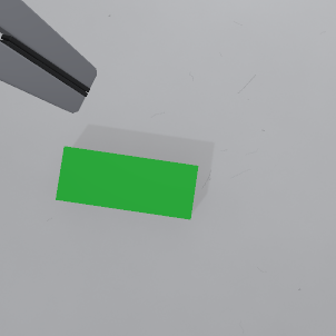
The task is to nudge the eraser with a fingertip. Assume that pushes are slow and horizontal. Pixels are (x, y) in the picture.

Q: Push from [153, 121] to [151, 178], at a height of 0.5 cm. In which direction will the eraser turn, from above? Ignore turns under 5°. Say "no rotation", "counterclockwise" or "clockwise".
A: clockwise
